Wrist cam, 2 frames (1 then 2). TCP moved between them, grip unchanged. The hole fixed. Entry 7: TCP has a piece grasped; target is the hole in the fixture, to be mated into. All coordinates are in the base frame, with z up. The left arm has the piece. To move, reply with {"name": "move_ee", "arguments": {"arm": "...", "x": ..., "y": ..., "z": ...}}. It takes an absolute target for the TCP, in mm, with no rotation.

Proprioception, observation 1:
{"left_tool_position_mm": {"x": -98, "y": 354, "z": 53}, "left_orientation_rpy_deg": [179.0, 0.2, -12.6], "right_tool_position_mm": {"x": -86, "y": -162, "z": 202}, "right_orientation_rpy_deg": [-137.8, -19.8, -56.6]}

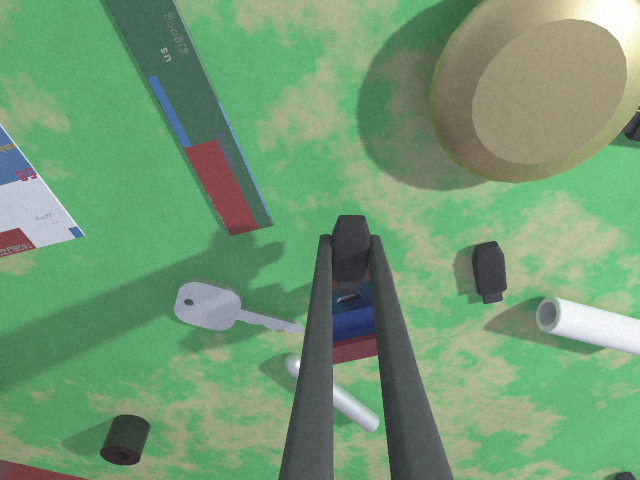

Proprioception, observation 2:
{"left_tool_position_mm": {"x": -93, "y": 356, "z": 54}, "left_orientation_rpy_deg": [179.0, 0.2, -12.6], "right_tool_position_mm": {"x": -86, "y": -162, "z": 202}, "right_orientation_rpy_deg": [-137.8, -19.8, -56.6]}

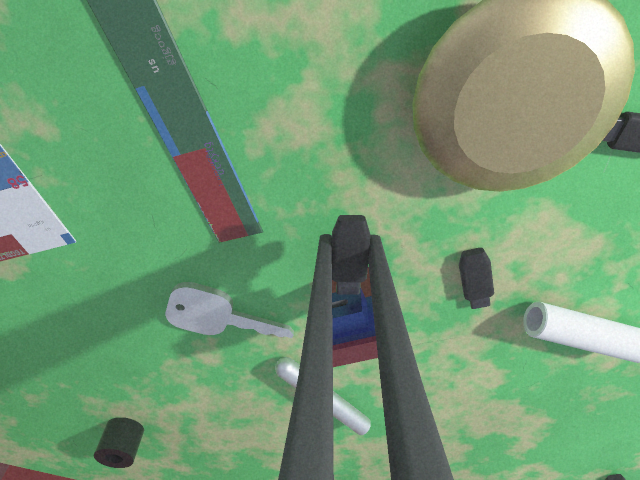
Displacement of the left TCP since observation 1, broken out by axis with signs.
{"x": 5, "y": 2, "z": 1}
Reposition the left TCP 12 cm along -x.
{"name": "move_ee", "arguments": {"arm": "left", "x": -213, "y": 356, "z": 54}}
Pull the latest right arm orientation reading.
[-137.8, -19.8, -56.6]
